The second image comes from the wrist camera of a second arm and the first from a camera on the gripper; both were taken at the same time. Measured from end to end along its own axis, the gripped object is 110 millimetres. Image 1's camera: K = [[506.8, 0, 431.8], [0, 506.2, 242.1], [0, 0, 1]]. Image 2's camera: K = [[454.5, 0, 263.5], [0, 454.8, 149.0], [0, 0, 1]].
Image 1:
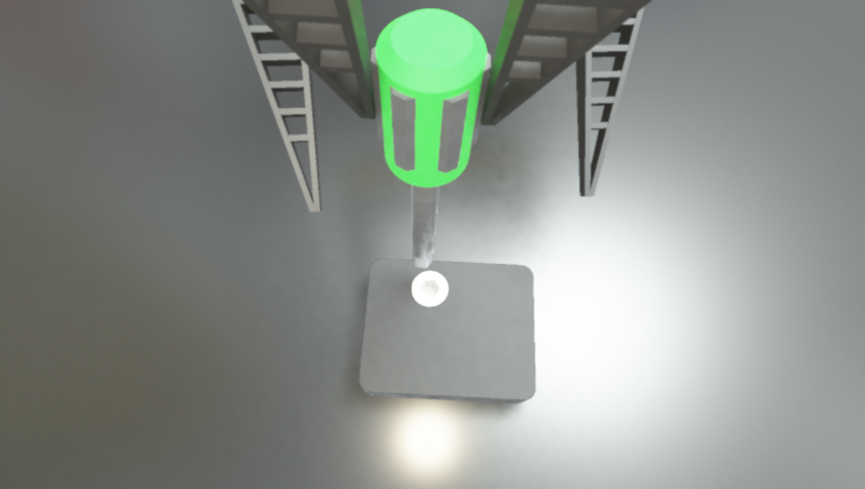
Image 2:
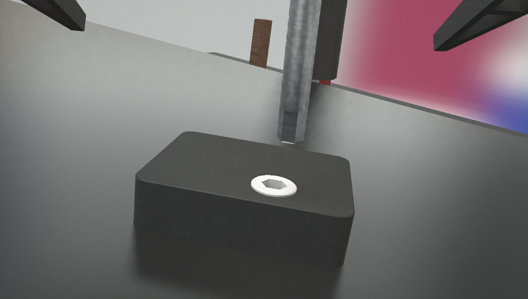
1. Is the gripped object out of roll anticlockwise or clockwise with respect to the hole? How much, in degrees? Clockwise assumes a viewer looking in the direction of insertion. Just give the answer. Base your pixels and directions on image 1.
Clockwise, 7°

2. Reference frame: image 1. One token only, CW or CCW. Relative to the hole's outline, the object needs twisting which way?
CCW

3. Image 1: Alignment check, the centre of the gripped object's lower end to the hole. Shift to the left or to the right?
Right

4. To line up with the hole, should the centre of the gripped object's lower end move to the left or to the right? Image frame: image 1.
Right

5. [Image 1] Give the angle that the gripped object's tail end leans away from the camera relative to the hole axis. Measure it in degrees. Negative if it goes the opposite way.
+4

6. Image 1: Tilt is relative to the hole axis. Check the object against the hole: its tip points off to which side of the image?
Left

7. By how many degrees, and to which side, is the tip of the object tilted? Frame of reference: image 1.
3° to the left

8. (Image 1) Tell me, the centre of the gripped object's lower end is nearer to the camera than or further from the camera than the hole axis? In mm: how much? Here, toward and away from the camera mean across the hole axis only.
Further, 6.7 mm
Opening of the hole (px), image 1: x=429, y=288
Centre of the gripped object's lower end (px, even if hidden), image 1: x=422, y=259
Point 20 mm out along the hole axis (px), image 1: x=429, y=273
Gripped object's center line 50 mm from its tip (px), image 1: x=425, y=194
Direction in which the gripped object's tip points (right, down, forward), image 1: [-0.04, 0.43, 0.90]
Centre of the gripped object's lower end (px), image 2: x=290, y=139
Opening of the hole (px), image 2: x=274, y=184
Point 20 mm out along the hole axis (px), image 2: x=283, y=125
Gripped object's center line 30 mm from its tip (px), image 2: x=301, y=38
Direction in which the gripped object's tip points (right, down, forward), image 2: [-0.08, 0.92, 0.39]
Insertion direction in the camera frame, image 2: [-0.13, 0.94, 0.33]
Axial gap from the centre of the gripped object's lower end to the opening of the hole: 17.9 mm
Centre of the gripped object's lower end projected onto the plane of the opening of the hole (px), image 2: x=281, y=193
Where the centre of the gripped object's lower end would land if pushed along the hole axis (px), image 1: x=423, y=273

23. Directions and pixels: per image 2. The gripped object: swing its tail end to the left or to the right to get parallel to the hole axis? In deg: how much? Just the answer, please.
Right, 2°

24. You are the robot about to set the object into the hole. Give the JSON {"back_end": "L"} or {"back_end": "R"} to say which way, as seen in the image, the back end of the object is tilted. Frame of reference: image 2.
{"back_end": "L"}
